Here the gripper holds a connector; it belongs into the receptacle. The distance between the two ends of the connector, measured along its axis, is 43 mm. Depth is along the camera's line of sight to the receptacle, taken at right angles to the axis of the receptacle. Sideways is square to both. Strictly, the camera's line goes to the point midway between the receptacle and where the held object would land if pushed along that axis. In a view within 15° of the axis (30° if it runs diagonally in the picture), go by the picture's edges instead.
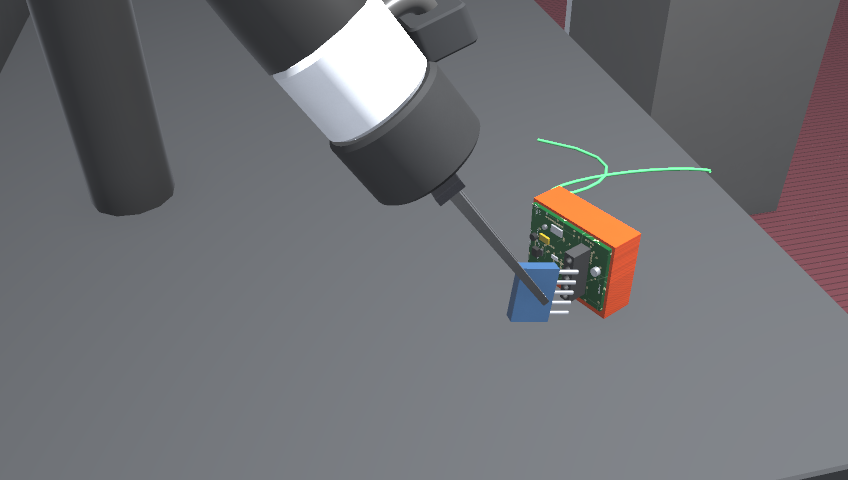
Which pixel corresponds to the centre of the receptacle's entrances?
(566, 278)

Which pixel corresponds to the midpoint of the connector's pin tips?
(572, 292)

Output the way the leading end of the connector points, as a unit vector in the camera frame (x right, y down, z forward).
[0.96, 0.02, 0.26]

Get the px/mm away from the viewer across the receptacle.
0.9

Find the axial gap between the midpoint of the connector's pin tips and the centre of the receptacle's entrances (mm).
9.6 mm

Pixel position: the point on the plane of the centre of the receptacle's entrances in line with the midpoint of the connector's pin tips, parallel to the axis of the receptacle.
(582, 286)

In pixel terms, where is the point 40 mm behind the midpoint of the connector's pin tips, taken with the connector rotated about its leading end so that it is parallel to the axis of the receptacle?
(529, 317)

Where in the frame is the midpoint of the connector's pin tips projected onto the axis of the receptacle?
(557, 283)

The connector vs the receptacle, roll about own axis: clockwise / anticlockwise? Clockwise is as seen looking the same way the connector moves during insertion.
anticlockwise

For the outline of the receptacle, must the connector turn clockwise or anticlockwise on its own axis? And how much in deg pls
clockwise, 7°

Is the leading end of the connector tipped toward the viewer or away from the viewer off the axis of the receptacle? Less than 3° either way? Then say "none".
toward

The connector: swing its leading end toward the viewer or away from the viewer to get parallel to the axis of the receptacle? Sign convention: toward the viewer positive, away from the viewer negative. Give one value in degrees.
-7

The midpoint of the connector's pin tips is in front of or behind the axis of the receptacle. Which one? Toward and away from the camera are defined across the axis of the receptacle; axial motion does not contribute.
in front

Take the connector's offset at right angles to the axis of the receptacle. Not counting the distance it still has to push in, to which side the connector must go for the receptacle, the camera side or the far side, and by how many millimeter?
To the far side, 10.0 mm.

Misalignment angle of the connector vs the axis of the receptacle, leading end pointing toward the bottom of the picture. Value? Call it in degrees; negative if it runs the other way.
+27

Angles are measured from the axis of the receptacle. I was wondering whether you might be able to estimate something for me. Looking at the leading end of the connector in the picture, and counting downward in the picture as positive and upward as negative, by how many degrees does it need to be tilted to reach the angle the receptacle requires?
-27°

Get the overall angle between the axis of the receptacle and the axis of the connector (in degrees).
28°
